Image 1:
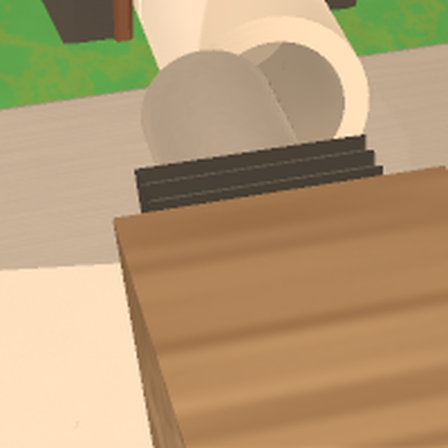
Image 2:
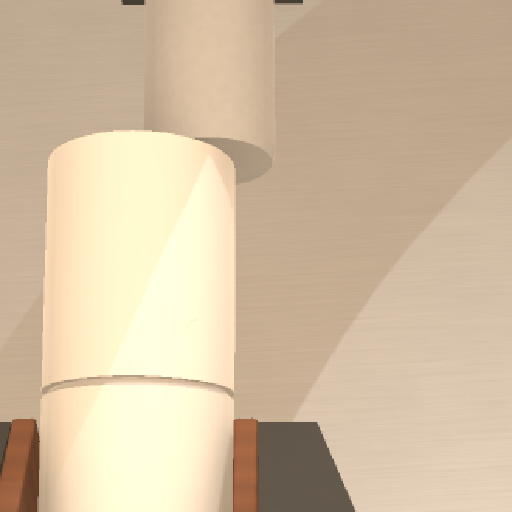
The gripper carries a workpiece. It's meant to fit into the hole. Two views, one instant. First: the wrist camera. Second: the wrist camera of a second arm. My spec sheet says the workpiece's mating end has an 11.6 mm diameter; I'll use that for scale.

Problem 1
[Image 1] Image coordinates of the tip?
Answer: [208, 111]
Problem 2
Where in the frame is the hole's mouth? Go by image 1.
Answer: [277, 108]
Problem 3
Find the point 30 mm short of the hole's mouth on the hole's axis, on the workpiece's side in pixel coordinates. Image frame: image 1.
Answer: [371, 301]
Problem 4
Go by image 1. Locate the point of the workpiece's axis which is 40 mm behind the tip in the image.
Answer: [329, 395]
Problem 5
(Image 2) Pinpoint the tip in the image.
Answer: [209, 163]
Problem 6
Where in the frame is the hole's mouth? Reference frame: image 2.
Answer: [142, 168]
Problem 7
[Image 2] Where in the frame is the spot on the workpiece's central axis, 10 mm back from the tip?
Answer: [209, 57]
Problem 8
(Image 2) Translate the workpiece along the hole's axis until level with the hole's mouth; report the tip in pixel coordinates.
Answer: [209, 165]
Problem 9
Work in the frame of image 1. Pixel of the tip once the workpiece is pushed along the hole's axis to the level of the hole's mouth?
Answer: [207, 110]
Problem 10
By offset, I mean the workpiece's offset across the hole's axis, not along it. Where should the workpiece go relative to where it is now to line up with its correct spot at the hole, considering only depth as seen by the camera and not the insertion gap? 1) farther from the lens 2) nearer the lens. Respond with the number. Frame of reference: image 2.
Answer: 1
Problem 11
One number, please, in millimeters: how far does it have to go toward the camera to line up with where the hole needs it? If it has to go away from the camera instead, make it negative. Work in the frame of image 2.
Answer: -1.1 mm
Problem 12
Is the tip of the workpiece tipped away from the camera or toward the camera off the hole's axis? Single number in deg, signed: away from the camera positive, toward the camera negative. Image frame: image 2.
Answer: -1
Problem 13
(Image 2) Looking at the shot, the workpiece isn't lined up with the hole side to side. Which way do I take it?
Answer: Left
